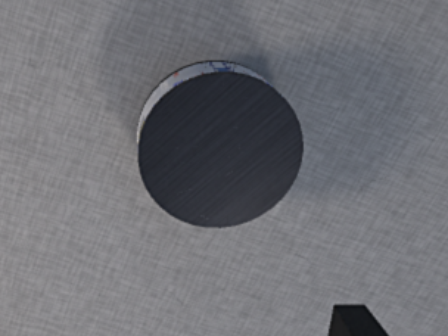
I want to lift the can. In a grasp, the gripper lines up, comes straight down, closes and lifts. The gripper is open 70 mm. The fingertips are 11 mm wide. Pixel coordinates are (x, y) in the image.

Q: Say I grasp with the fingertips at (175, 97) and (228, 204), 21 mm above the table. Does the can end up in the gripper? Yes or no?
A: No
